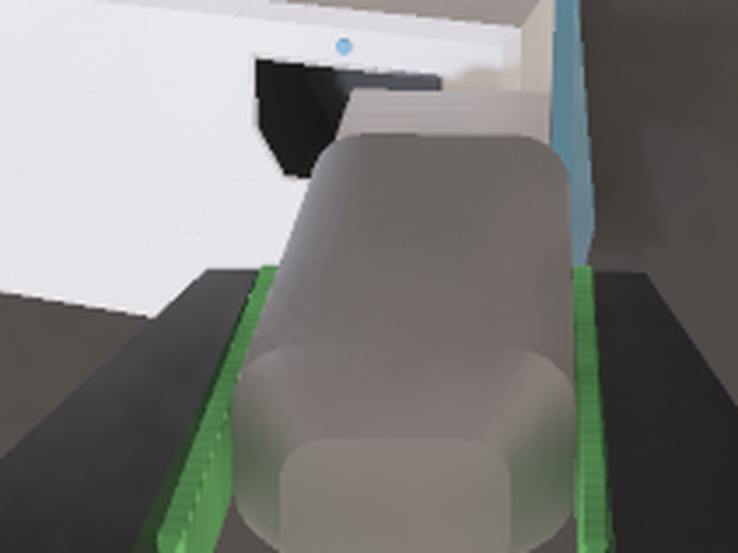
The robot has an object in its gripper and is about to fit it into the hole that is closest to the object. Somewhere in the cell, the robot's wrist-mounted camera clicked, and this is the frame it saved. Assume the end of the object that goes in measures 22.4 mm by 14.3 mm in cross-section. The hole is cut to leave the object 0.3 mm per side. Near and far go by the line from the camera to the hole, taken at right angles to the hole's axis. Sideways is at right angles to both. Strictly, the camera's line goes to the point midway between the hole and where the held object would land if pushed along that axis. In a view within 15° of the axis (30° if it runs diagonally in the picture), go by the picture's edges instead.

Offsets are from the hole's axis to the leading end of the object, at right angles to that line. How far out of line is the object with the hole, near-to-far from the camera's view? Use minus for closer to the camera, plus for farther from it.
-8.5 mm
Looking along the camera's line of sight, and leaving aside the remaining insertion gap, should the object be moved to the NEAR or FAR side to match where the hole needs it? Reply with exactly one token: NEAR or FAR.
FAR
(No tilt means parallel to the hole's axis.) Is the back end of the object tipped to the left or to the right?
right
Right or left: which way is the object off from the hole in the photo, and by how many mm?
Right, 11.3 mm
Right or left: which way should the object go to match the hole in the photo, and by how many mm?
Left, 11.3 mm
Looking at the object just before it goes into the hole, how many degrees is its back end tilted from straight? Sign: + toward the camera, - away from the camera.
+8°
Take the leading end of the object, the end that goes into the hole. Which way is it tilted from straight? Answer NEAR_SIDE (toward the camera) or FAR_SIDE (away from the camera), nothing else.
FAR_SIDE
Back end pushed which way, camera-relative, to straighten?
Away from the camera.
